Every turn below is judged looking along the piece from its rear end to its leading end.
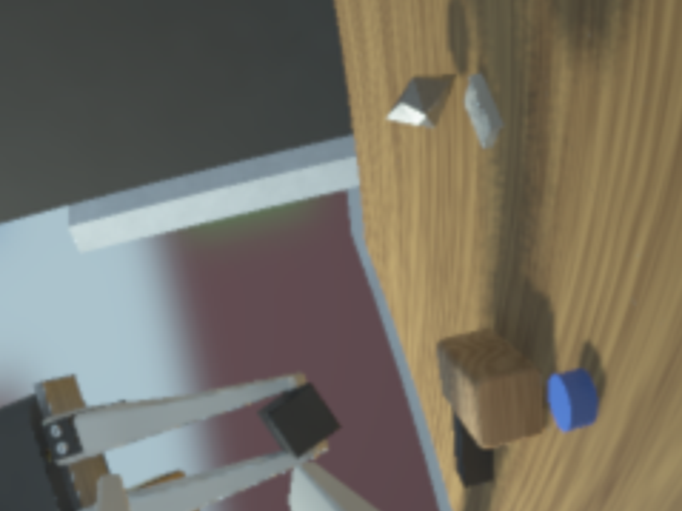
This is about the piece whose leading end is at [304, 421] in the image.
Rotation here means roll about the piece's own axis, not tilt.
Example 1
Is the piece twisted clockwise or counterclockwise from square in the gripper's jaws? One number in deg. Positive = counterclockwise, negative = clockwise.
-15
